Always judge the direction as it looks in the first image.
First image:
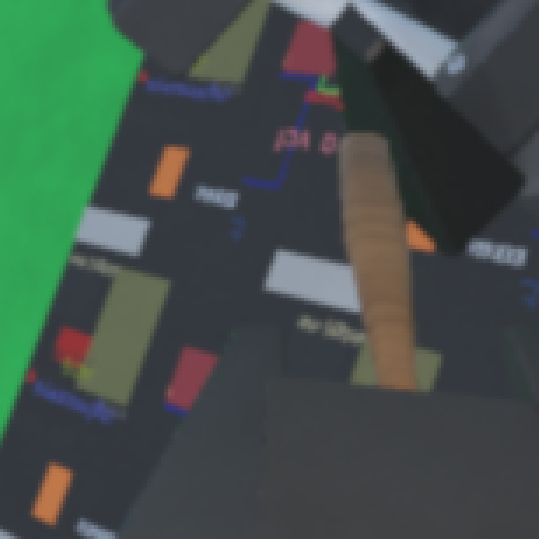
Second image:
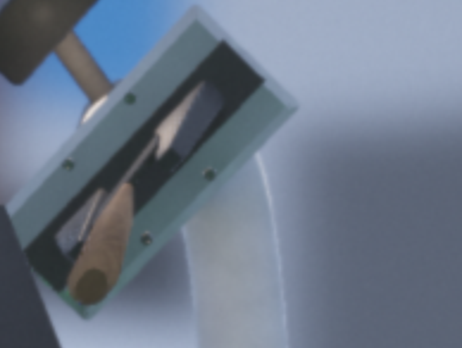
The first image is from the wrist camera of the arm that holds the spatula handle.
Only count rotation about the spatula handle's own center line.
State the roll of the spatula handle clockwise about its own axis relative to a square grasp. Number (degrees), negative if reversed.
+6
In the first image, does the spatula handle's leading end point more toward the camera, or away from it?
away
